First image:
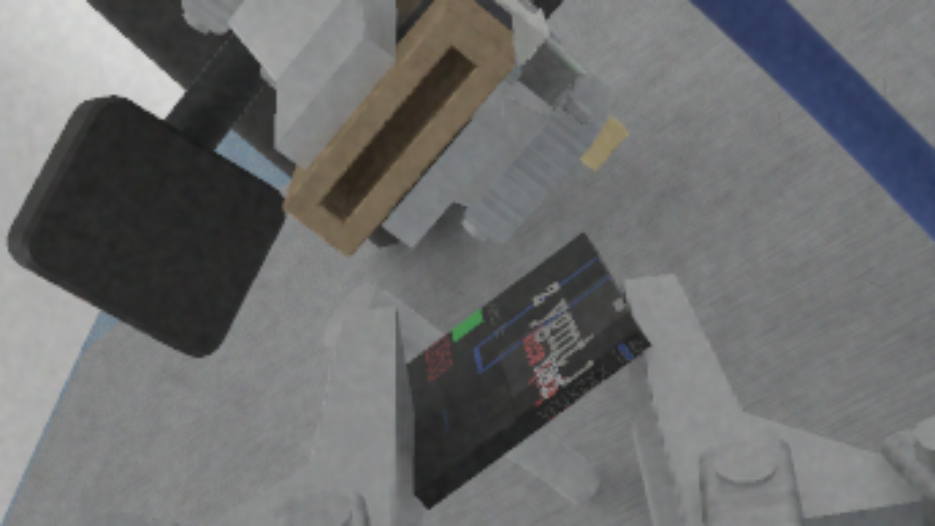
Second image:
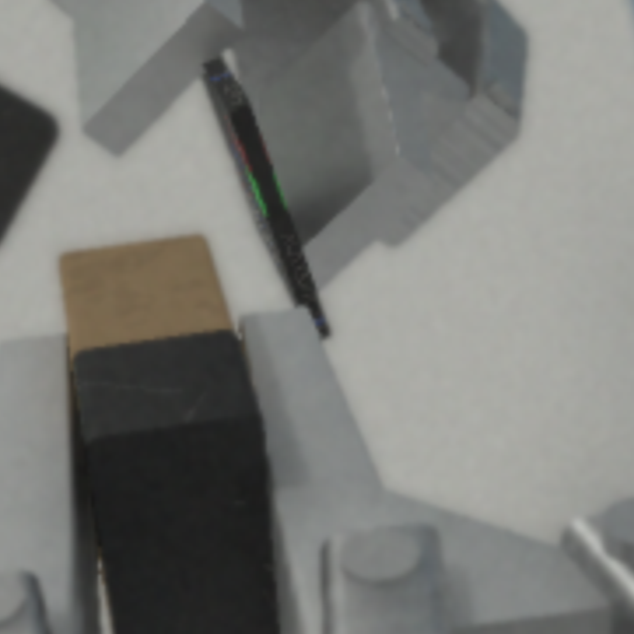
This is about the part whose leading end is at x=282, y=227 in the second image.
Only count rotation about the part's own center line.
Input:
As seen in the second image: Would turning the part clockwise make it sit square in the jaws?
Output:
No

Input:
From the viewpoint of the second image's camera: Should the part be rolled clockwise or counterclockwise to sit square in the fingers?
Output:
Counterclockwise

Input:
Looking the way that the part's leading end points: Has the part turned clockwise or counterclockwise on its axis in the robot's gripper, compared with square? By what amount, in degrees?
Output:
Counterclockwise, 30.5°

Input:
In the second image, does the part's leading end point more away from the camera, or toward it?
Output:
Toward

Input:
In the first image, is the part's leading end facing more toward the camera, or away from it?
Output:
Away
